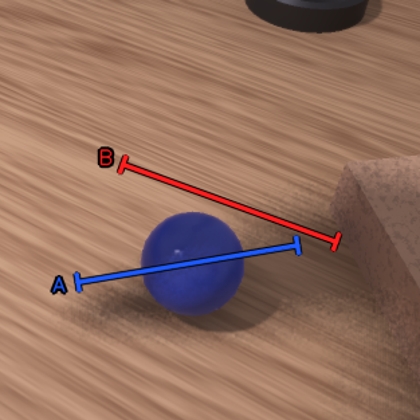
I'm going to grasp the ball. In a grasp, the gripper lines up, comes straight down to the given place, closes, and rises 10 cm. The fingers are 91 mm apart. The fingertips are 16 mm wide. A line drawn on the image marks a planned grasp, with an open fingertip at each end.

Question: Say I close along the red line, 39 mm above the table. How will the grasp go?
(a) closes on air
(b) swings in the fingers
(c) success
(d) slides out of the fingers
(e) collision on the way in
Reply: a
